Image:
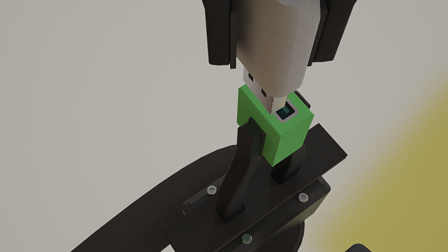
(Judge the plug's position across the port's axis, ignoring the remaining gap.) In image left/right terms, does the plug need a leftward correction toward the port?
No
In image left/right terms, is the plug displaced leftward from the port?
Yes
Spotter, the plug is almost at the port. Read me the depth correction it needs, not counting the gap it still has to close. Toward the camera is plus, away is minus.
-8.9 mm
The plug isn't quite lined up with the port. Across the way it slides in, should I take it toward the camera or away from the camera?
away
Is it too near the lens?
Yes
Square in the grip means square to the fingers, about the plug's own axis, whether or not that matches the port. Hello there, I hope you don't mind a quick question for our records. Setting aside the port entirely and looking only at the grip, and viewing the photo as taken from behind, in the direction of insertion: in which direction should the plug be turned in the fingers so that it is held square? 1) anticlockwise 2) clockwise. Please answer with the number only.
2
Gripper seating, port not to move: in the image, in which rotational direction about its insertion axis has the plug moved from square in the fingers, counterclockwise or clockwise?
Counterclockwise
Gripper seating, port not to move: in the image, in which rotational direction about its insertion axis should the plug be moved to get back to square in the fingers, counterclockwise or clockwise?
Clockwise
